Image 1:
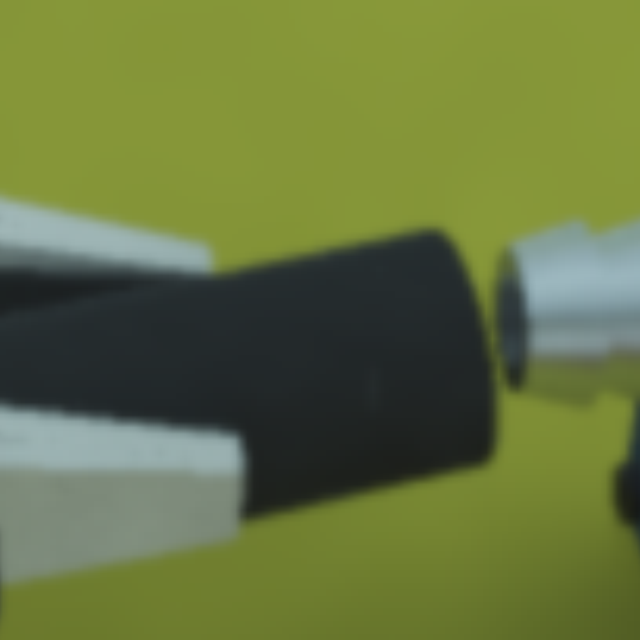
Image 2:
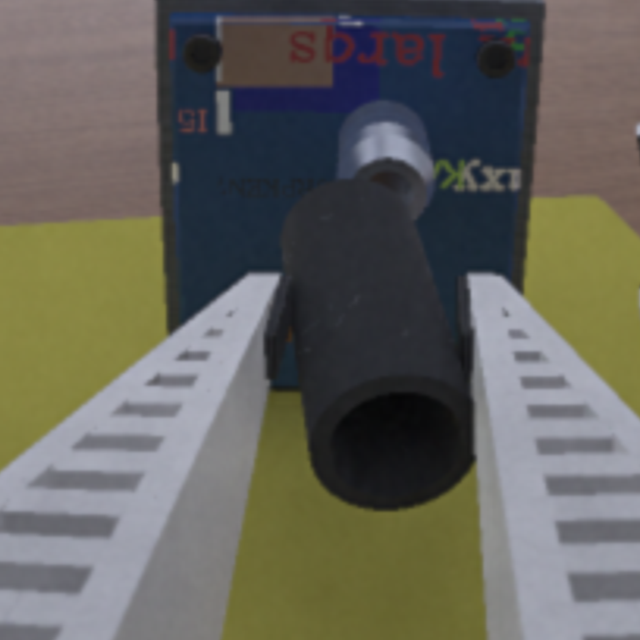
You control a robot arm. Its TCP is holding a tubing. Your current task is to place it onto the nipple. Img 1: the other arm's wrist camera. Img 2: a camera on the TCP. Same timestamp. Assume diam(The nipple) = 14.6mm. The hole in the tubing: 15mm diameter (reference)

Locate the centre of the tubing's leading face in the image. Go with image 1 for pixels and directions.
(460, 346)
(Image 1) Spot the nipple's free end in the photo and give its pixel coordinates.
(510, 320)
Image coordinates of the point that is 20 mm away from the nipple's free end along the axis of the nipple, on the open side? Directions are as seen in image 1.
(253, 335)
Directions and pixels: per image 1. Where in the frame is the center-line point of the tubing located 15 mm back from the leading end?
(280, 386)
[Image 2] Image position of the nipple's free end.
(387, 194)
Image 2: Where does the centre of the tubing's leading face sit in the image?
(348, 238)
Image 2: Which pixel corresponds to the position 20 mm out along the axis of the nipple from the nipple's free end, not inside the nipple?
(392, 249)
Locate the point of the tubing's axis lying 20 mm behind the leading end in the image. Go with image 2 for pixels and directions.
(365, 312)
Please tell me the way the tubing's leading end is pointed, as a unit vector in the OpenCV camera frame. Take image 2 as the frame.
[-0.16, -0.51, 0.85]
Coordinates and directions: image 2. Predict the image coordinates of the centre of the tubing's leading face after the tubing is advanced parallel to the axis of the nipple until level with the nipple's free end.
(348, 232)
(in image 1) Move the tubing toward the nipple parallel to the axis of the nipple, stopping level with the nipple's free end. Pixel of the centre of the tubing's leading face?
(487, 345)
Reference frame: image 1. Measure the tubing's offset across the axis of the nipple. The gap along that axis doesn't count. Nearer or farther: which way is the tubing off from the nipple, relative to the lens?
Farther
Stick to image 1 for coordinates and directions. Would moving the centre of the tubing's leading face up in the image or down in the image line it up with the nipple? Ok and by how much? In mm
1.8 mm up
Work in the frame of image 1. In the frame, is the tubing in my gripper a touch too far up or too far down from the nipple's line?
down
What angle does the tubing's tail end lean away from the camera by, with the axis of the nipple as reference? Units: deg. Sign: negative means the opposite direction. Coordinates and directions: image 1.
-2
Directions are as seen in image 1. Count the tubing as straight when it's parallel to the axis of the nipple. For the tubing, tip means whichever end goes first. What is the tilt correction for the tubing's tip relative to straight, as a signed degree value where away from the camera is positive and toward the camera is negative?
-2°
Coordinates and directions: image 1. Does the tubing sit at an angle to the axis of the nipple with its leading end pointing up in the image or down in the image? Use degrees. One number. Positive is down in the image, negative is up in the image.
-9
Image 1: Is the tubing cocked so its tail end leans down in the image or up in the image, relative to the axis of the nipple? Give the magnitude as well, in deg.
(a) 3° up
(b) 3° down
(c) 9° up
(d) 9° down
d
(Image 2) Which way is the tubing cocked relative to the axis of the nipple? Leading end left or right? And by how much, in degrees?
6° left
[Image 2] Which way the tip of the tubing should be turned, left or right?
It should be turned to the right.
